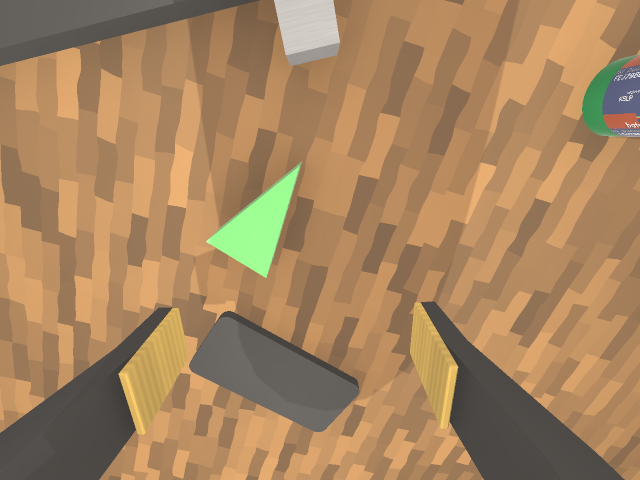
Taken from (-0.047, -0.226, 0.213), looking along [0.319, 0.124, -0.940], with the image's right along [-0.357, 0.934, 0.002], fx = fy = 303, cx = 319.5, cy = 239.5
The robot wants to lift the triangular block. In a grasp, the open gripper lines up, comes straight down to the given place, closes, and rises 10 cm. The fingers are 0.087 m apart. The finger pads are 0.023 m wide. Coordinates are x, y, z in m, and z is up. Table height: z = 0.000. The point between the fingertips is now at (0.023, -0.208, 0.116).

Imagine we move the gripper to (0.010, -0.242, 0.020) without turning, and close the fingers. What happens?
It's held firmly, and lifts cleanly.
